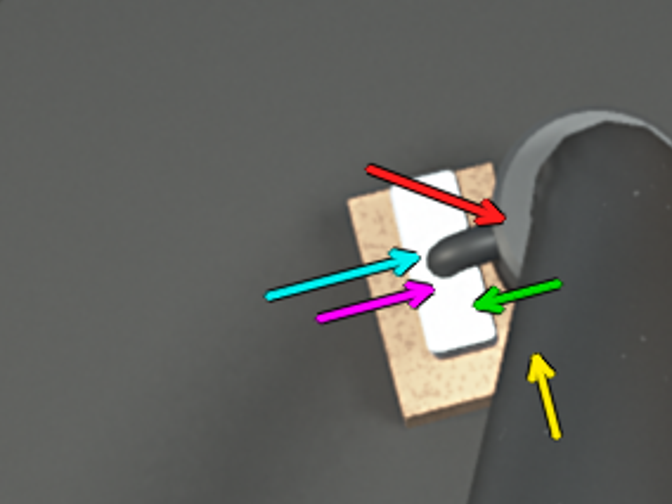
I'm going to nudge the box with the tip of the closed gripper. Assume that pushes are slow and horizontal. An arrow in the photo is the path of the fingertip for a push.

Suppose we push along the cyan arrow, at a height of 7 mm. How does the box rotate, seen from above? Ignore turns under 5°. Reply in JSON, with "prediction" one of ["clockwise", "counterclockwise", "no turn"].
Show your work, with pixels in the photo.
The push goes from (268, 296) to (414, 257).
In the photo, it goes mostly right.
The center of mass is at (447, 302). Projected to the push's height, it's at (446, 312).
The push's line passes above the center of mass.
Pushing right, above the center of mass, turns it clockwise.
Answer: {"prediction": "clockwise"}
